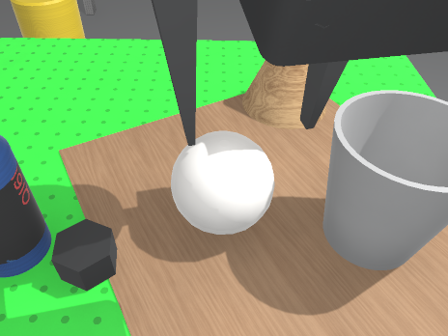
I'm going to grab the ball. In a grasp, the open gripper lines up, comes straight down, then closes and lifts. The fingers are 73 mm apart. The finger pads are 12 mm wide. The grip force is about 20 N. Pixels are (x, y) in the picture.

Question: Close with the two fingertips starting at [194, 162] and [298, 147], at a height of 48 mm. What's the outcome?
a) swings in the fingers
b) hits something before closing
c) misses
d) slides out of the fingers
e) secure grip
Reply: b
